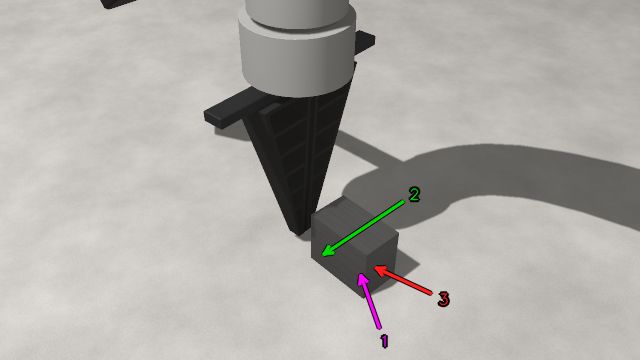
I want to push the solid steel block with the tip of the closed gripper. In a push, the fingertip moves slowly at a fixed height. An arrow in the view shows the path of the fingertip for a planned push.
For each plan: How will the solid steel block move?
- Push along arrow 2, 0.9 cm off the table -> It slides, and turns counterclockwise by about 65° (seen from above).
